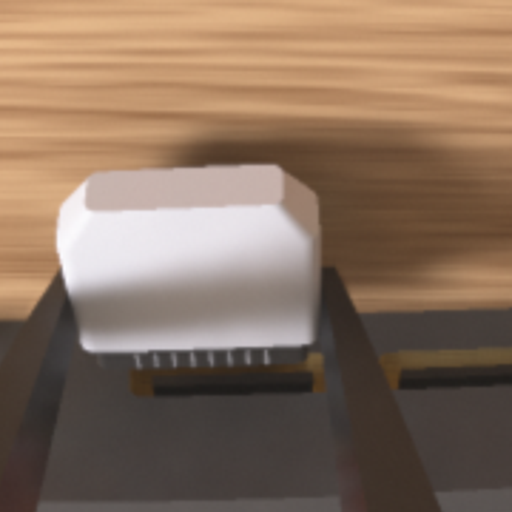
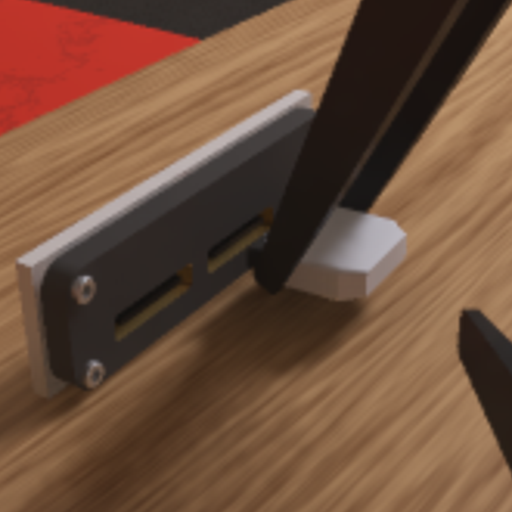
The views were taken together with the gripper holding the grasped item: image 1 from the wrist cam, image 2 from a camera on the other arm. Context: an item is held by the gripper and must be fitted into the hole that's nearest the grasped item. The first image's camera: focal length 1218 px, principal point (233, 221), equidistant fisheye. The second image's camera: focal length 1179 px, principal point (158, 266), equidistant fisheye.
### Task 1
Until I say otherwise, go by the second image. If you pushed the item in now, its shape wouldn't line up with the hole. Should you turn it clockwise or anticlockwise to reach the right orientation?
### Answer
Turn it anticlockwise.

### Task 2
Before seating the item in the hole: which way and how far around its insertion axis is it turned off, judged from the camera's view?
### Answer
clockwise 1.7°

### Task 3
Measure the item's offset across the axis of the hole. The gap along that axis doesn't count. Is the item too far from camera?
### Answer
Yes

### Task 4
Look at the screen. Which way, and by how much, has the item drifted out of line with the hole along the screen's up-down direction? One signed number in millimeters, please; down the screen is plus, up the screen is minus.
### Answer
-3.7 mm

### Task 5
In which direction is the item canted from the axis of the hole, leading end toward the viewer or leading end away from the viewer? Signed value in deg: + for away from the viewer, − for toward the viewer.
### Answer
-2.8

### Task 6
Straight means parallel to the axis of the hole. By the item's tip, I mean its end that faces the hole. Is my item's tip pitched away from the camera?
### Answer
No.

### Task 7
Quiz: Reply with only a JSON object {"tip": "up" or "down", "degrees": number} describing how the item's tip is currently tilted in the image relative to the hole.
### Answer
{"tip": "down", "degrees": 1.7}

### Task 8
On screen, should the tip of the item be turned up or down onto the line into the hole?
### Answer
up
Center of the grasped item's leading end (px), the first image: (203, 349)
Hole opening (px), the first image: (233, 375)
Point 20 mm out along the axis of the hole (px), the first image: (233, 296)
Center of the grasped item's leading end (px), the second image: (275, 235)
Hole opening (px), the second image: (241, 238)
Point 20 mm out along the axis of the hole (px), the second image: (299, 256)
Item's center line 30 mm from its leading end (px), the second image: (369, 260)
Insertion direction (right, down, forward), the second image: [-0.79, -0.27, 0.56]
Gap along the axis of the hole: 8.8 mm
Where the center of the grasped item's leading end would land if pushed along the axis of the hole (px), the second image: (250, 227)
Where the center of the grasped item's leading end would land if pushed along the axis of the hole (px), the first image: (204, 383)
